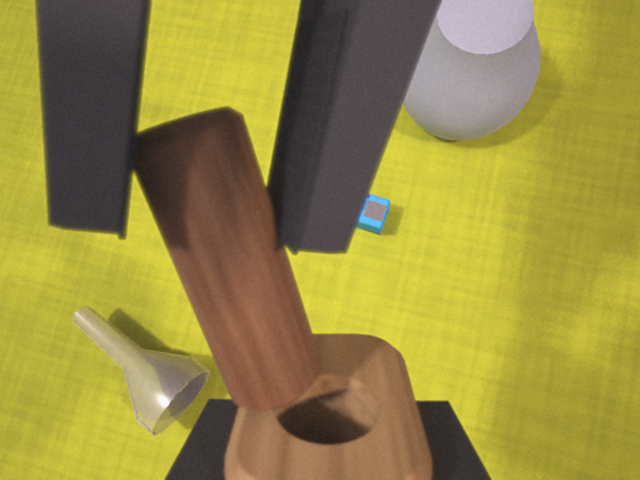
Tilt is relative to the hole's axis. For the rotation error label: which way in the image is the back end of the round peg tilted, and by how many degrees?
Left, 15°

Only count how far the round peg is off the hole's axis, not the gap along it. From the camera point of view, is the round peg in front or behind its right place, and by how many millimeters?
Behind, 3.7 mm

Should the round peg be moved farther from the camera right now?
No

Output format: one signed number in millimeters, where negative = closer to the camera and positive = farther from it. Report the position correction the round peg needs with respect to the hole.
-3.7

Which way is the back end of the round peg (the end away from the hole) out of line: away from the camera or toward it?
Toward it

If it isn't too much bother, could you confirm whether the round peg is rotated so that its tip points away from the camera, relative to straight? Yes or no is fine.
Yes

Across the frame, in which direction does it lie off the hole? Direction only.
left

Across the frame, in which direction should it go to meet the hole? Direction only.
right

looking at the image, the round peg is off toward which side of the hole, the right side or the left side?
the left side
